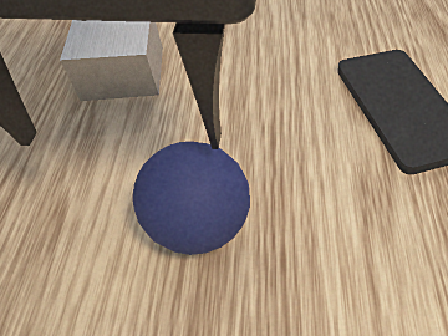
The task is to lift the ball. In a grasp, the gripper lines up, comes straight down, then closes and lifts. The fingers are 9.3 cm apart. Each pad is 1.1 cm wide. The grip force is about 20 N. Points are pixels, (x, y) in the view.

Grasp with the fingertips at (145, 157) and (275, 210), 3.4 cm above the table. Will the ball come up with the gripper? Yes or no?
Yes
